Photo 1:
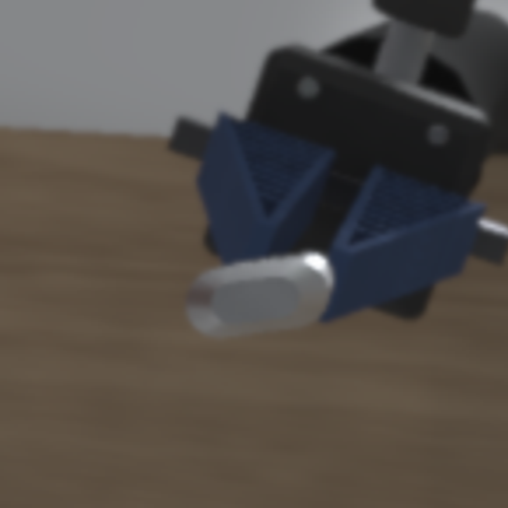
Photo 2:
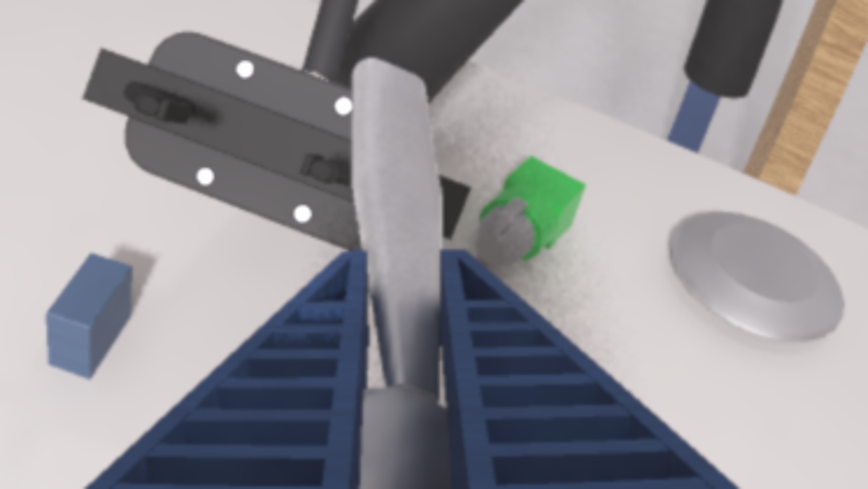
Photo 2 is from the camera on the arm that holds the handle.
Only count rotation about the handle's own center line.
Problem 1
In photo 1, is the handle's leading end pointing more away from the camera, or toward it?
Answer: Toward

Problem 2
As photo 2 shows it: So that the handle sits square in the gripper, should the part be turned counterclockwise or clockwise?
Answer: Counterclockwise

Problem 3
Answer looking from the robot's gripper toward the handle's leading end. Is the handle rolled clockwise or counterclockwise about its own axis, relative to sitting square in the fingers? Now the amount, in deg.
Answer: 26 degrees clockwise

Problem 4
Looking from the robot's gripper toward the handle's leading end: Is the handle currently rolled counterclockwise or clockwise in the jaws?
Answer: Clockwise

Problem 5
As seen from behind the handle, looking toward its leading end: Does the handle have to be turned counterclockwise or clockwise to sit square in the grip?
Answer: Counterclockwise
